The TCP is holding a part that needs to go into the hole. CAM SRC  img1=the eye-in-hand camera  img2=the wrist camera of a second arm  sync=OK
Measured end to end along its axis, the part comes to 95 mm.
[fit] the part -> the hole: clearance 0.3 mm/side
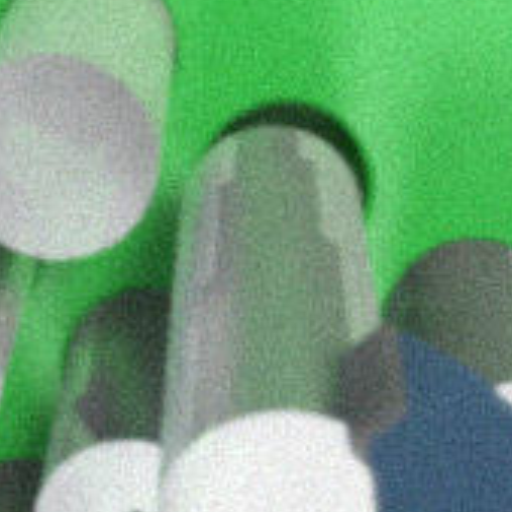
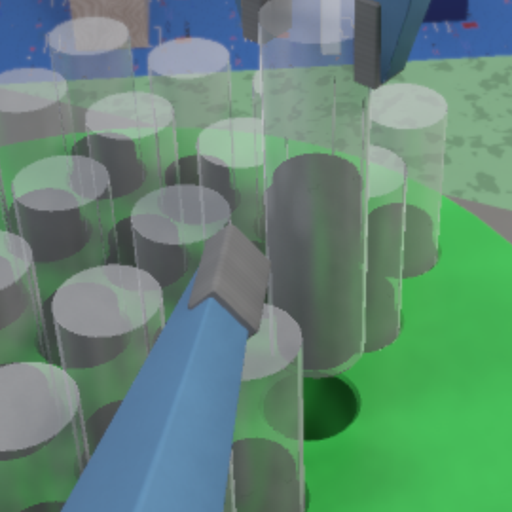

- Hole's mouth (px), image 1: (283, 190)
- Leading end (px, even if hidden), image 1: (271, 212)
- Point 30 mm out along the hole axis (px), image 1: (287, 260)
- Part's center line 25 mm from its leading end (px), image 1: (273, 275)
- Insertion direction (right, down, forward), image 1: [0.02, -0.45, 0.89]
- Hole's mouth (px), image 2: (310, 402)
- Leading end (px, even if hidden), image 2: (317, 346)
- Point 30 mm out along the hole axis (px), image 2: (309, 316)
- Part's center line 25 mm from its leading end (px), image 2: (316, 271)
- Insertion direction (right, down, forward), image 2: [-0.03, 0.82, 0.57]
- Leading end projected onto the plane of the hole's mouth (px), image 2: (317, 395)
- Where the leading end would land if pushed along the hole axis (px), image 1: (269, 174)

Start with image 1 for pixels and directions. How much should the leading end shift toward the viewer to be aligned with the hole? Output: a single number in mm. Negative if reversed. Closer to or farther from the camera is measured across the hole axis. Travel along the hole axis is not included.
-2.5

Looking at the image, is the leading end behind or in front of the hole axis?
In front

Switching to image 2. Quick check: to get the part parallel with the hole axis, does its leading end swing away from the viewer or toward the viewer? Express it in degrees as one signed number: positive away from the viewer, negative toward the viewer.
0

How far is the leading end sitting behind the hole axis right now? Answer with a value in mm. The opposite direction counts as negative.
2.5

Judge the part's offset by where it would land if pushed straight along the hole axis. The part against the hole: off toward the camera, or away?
away
